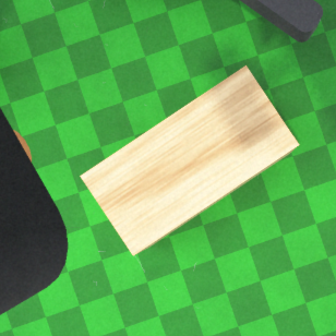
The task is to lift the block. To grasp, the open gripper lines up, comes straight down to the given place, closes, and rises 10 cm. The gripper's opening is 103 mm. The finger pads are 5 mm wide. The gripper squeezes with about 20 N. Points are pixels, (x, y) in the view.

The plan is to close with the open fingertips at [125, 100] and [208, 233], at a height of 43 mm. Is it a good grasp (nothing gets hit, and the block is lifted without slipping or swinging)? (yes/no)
no
